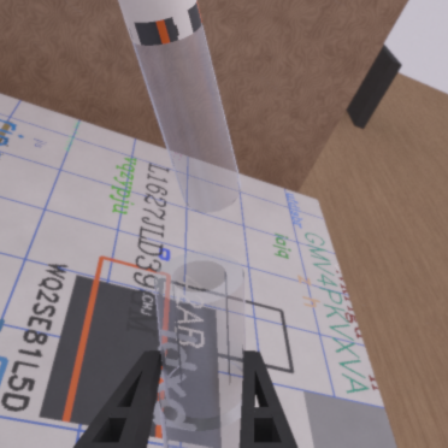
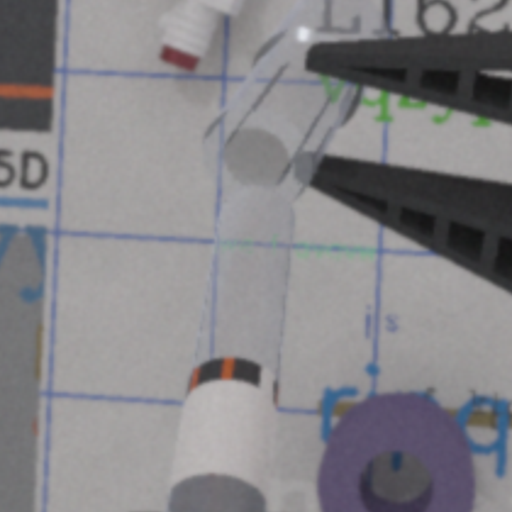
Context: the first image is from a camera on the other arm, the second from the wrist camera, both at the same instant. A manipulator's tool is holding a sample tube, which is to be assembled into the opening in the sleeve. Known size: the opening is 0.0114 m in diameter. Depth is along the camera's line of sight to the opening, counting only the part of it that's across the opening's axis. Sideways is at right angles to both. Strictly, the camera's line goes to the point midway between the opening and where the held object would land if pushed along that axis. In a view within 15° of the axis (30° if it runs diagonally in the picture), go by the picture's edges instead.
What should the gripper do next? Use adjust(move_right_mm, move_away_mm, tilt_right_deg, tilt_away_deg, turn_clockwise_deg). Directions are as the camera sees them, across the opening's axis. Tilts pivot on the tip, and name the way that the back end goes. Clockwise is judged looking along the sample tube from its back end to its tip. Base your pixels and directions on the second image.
adjust(-4.5, 6.6, -15, -4, 0)
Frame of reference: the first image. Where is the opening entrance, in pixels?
(199, 275)
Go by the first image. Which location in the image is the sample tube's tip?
(213, 195)
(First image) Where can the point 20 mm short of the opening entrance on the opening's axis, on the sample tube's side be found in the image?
(194, 189)
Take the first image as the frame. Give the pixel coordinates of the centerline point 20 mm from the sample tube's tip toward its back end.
(186, 100)
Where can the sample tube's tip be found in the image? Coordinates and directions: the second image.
(258, 211)
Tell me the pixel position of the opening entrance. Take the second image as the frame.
(256, 159)
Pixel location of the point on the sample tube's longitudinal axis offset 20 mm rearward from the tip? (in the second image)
(243, 313)
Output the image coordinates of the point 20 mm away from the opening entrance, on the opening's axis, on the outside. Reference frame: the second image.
(216, 219)
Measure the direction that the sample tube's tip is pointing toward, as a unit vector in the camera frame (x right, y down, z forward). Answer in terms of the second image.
[0.03, -0.57, 0.82]
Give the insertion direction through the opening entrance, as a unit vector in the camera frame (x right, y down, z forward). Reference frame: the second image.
[0.23, -0.40, 0.89]
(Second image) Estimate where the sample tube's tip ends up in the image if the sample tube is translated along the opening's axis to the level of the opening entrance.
(298, 143)
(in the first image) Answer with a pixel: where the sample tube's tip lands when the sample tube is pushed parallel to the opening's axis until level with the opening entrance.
(217, 295)
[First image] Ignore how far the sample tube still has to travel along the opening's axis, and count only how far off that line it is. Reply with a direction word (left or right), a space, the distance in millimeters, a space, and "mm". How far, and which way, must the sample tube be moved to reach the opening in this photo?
left 3.5 mm
